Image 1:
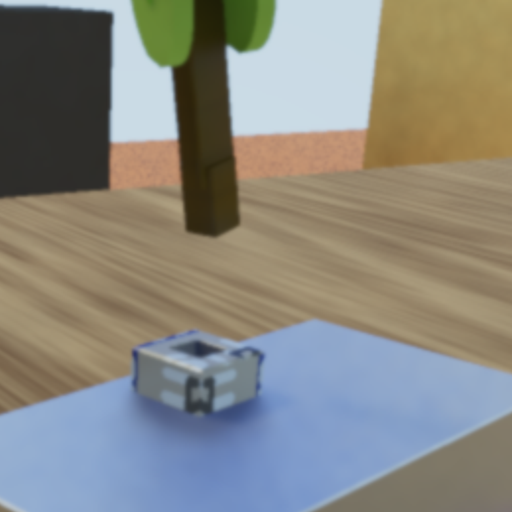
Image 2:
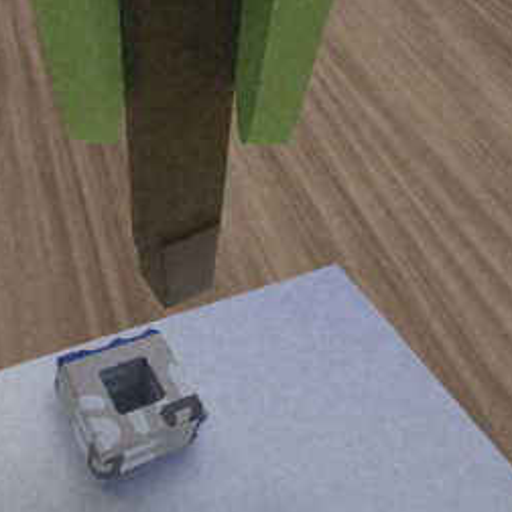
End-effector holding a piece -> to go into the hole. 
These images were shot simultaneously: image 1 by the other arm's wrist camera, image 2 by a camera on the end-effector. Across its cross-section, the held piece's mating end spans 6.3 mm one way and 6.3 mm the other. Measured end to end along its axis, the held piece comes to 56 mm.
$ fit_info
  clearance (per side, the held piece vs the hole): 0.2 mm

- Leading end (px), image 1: [213, 228]
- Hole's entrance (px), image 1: [198, 348]
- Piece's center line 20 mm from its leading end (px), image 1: [202, 95]
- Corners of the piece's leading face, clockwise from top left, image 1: [184, 232], [210, 219], [242, 225], [216, 238]
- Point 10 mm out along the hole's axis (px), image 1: [202, 286]
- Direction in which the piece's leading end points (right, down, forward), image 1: [0.11, 0.86, 0.51]
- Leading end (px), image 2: [175, 279]
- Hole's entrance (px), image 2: [132, 384]
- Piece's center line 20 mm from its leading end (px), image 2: [178, 142]
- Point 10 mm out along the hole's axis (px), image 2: [144, 338]
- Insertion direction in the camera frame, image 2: [-0.18, 0.69, 0.70]
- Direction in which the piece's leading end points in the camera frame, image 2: [0.00, 0.65, 0.76]
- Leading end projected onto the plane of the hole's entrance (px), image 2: [149, 369]
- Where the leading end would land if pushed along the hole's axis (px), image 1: [206, 342]
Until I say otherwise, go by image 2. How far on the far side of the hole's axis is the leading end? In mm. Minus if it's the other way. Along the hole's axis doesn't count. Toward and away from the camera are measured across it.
2.9
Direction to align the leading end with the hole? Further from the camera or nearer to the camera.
Nearer
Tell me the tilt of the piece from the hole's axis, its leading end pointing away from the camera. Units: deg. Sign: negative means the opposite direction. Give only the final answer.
6
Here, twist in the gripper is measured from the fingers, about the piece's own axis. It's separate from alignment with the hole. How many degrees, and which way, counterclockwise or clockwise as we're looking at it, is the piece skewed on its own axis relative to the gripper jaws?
31 degrees counterclockwise
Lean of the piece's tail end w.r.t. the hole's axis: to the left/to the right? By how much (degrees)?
9° left
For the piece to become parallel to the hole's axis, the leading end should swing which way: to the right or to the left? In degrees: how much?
9° left
